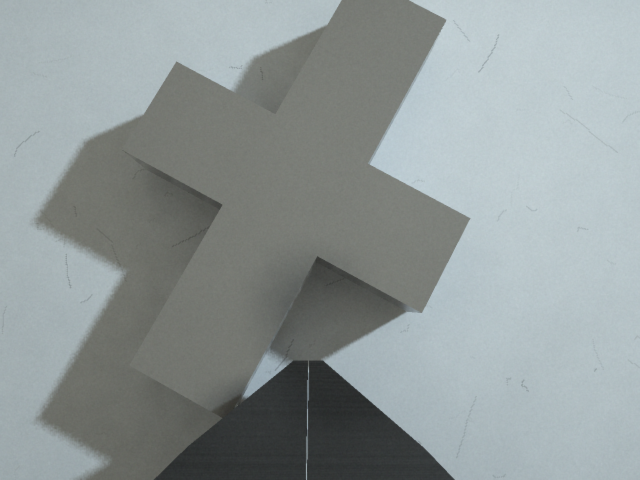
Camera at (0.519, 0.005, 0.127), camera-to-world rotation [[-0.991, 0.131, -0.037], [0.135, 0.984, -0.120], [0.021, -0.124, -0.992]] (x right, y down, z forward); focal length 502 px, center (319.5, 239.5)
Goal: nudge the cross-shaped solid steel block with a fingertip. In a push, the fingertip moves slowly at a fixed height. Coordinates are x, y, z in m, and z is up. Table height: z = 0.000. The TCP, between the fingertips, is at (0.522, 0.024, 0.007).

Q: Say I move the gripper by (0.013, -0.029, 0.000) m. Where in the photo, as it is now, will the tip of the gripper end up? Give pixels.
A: (236, 269)

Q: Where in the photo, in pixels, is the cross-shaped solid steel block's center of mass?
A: (296, 192)

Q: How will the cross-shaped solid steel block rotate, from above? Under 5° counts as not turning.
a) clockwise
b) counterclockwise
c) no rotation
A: a

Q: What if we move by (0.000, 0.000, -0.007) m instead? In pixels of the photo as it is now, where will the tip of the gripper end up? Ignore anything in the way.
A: (308, 380)
